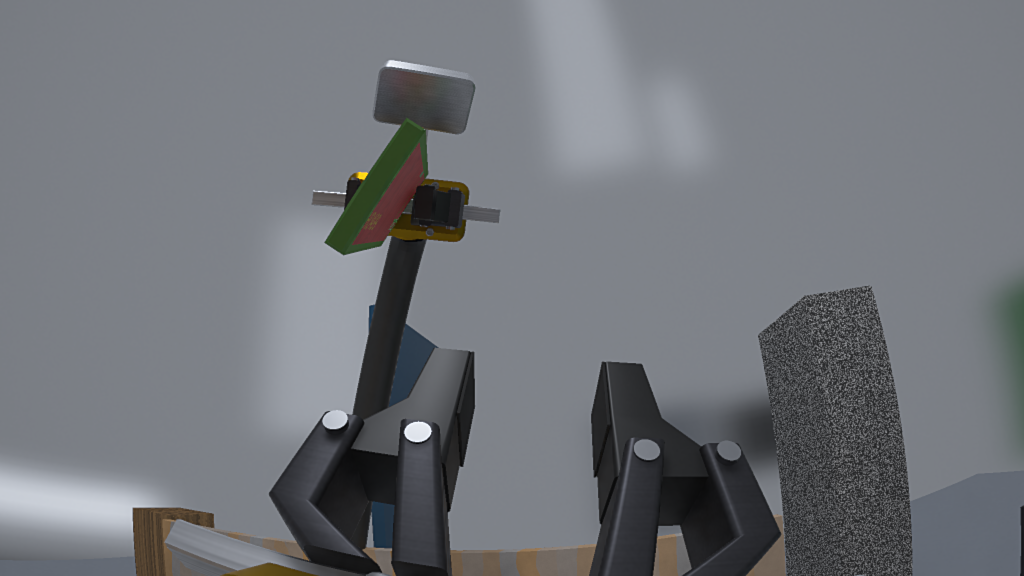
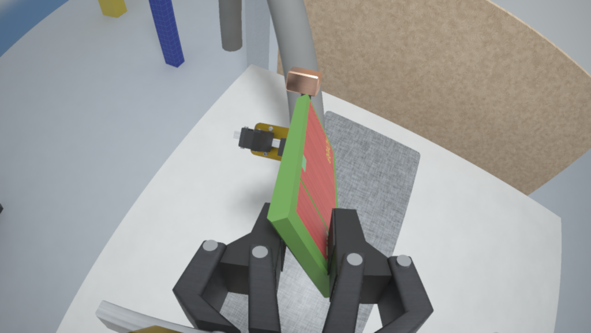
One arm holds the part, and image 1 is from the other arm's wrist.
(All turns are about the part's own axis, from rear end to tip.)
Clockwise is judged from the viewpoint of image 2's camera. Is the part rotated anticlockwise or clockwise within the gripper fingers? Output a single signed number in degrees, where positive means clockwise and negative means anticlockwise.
-27.2
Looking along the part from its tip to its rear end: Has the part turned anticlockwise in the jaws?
no
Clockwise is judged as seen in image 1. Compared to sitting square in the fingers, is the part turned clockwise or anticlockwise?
clockwise
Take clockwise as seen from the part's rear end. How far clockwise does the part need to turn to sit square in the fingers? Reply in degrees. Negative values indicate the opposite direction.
27.2
